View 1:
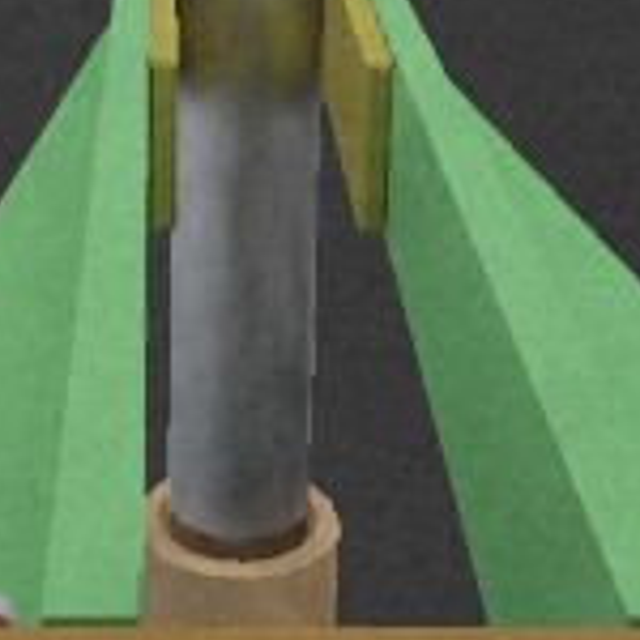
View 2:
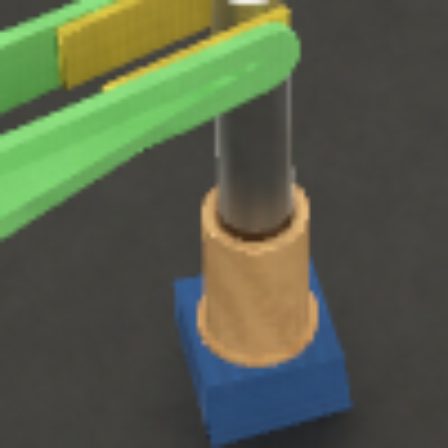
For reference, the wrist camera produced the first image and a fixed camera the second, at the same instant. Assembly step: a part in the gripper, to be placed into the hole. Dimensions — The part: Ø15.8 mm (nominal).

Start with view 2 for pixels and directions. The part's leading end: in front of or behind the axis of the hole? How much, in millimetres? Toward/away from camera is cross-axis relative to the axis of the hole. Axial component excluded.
0.0 mm

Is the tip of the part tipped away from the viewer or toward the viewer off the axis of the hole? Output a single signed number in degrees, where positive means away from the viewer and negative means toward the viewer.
0

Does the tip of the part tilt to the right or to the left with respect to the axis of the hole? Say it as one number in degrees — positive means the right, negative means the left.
0

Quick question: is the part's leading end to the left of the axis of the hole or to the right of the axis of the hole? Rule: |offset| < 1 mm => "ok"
ok

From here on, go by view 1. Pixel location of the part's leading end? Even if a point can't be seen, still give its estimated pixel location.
[238, 514]

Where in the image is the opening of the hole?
[237, 515]

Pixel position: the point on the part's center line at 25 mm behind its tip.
[242, 313]

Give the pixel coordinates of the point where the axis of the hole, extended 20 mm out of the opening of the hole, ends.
[241, 356]

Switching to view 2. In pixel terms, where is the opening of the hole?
[255, 210]

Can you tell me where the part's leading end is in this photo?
[255, 210]

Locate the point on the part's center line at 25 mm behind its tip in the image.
[253, 130]

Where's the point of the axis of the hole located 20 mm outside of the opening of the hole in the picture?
[254, 147]

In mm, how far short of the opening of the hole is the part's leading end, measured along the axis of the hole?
0.2 mm

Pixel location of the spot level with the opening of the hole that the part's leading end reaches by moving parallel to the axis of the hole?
[255, 210]

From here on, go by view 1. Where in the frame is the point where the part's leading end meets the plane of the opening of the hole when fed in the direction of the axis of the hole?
[238, 515]
